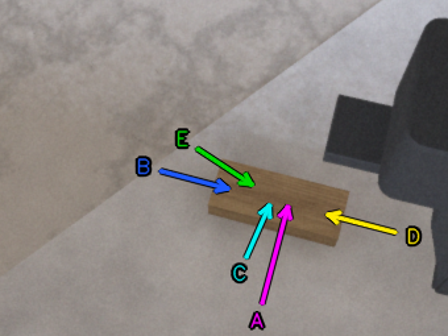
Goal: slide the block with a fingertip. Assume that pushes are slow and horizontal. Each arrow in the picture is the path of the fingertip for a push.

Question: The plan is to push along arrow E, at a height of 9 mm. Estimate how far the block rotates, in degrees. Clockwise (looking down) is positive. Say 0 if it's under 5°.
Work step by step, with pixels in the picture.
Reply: The push goes from (197, 149) to (251, 184).
In the picture, it goes mostly right.
The center of mass is at (277, 202).
The push's line passes through the center of mass.
Pushing right, through the center of mass, slides it with almost no turn.
Answer: 0
